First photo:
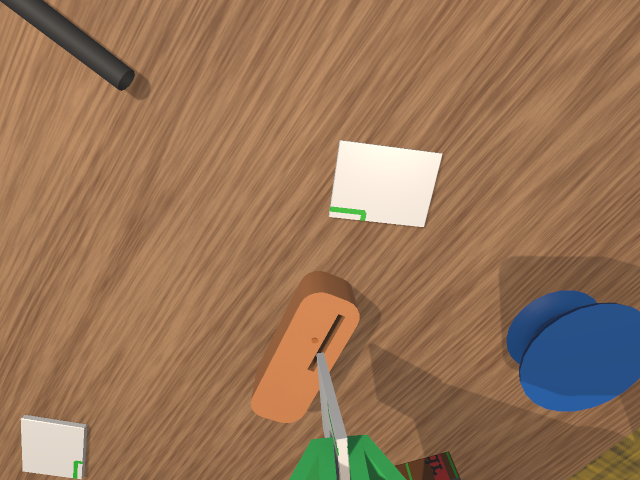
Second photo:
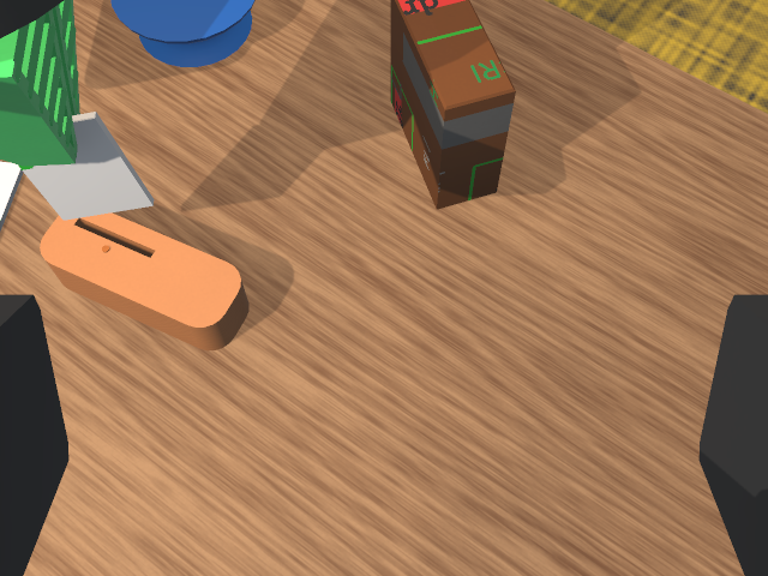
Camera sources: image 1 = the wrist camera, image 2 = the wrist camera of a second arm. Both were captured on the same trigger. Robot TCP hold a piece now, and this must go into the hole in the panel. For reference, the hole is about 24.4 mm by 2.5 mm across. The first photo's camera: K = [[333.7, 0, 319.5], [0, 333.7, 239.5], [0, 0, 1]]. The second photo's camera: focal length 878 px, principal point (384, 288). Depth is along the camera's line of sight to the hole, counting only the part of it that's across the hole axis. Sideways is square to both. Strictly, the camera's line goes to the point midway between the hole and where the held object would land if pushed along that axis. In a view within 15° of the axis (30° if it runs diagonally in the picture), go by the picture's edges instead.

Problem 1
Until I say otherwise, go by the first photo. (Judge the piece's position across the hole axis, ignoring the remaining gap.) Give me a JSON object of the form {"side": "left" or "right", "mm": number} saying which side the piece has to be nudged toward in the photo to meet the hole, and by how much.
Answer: {"side": "right", "mm": 2}

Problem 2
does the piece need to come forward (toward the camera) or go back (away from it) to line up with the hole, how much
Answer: forward, 3 mm

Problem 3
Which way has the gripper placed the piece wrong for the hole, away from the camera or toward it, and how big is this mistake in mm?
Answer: Away from the camera, 3 mm.

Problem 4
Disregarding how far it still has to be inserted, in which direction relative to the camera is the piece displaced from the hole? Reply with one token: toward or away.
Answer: away

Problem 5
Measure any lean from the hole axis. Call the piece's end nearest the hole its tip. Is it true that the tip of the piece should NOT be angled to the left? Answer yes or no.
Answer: yes

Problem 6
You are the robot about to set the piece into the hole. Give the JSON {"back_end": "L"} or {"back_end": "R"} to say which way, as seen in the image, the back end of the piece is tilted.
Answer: {"back_end": "R"}

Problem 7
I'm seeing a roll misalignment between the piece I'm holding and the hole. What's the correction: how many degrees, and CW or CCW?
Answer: 29° CW

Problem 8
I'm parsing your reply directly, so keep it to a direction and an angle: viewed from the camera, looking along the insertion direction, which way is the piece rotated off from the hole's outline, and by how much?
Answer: counterclockwise 29°

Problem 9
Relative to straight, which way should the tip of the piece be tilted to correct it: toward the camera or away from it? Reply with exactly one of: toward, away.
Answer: toward

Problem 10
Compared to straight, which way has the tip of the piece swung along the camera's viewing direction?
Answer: Away from the camera

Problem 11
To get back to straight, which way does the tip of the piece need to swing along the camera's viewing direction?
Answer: Toward the camera
